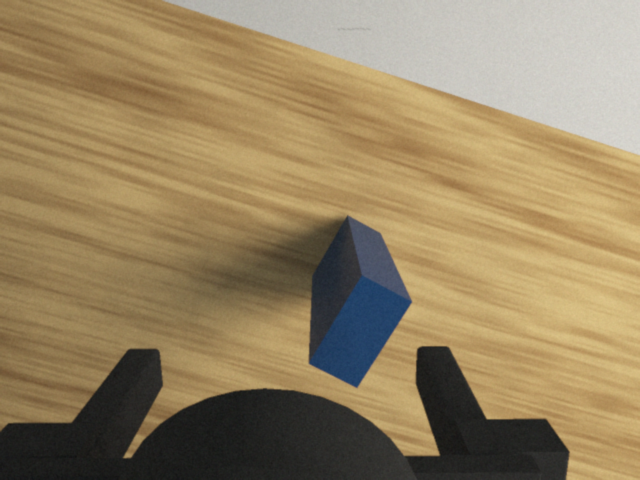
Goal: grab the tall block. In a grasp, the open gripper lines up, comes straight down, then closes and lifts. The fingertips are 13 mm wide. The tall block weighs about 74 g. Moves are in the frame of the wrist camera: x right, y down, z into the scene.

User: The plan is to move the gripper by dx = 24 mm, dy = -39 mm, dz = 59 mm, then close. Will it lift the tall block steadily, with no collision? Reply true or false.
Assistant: false

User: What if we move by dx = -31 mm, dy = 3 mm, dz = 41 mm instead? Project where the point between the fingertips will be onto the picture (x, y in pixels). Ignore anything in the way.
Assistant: (214, 347)

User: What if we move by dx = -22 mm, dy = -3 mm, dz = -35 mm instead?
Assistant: (186, 386)
